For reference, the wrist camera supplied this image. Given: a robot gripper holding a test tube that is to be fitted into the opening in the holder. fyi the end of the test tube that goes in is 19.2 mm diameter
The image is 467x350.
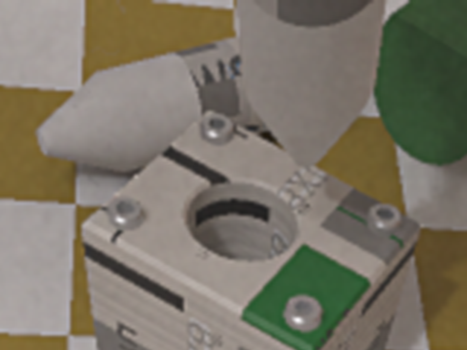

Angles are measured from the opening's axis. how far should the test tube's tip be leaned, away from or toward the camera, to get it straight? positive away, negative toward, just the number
-22°

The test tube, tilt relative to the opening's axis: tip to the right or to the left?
Right

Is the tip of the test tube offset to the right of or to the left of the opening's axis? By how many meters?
0.010 m right

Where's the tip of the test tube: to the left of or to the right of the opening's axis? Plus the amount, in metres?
0.010 m right
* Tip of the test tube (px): (306, 153)
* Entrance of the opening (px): (242, 218)
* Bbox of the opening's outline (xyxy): [186, 179, 297, 259]
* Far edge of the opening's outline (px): (247, 179)
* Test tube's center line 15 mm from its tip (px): (308, 82)
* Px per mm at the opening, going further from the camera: 4.0

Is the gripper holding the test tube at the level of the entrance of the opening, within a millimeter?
No
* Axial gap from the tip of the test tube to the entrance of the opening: 0.014 m
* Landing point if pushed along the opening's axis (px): (295, 229)
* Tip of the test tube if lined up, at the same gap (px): (248, 139)
